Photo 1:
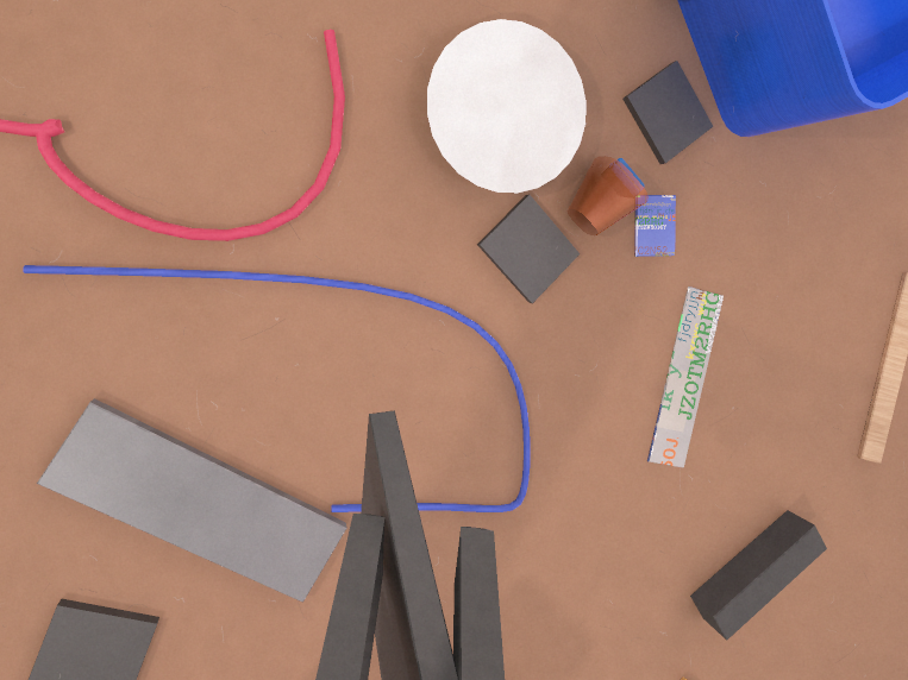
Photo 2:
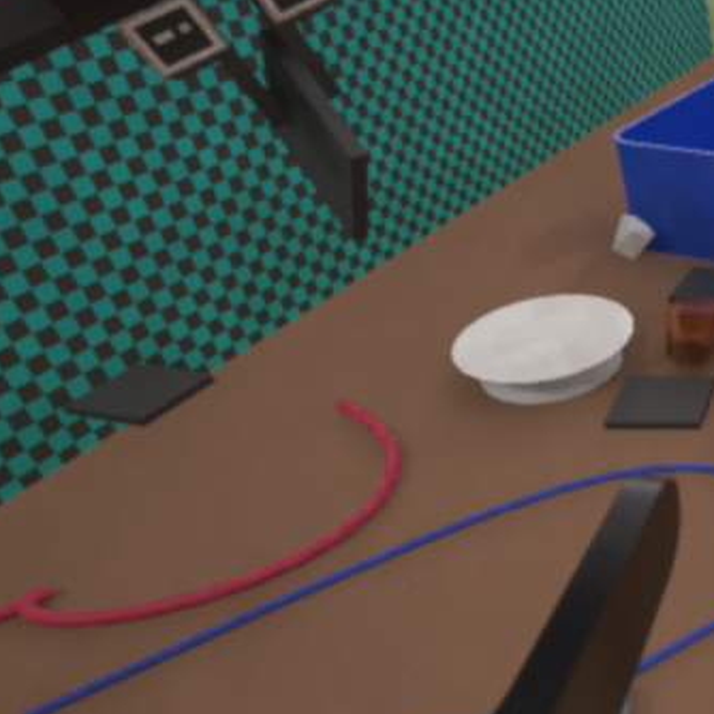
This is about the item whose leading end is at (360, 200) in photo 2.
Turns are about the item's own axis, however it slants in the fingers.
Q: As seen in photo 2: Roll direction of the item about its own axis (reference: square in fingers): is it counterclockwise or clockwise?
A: clockwise
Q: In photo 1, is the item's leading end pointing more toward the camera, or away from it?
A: away
